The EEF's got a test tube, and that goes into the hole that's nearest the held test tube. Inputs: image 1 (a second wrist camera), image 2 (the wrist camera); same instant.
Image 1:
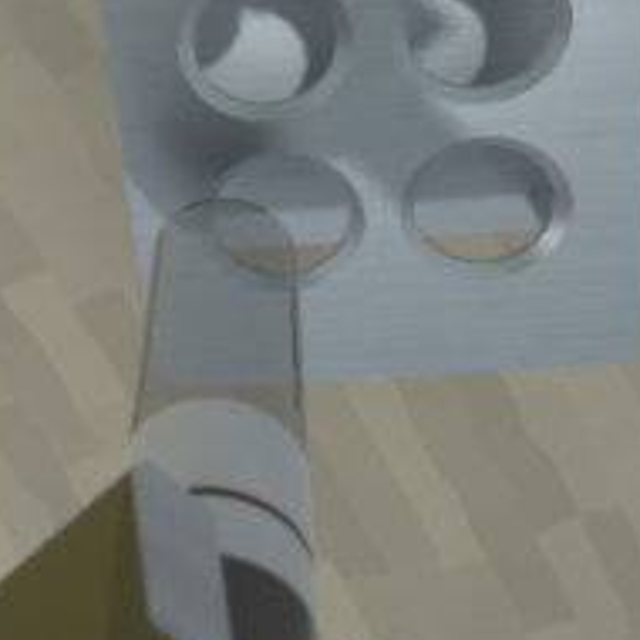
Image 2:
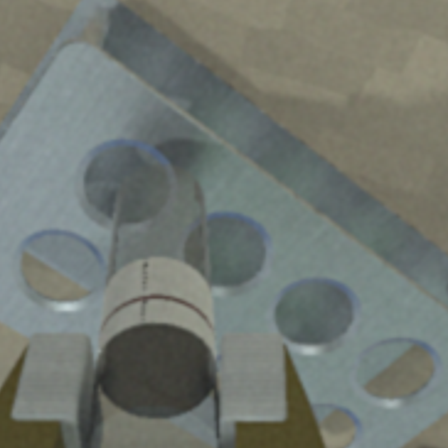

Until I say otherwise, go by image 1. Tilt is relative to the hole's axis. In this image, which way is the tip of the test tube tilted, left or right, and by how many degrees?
Right, 3.2 degrees

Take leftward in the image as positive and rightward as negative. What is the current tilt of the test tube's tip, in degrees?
-3.2°

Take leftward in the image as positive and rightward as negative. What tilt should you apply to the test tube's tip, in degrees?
3.2°

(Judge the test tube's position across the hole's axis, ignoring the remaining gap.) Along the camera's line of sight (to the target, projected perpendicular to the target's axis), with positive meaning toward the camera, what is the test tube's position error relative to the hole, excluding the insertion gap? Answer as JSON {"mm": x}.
{"mm": 5}

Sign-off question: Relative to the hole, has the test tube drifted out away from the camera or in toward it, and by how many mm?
In toward the camera, 5 mm

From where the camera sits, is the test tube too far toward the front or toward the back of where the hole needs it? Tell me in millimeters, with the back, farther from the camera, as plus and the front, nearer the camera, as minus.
-5 mm

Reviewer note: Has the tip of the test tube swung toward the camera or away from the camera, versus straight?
The tip has swung 1.6° away from the camera.

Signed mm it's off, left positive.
8 mm

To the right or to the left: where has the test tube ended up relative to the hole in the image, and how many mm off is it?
To the left, 8 mm
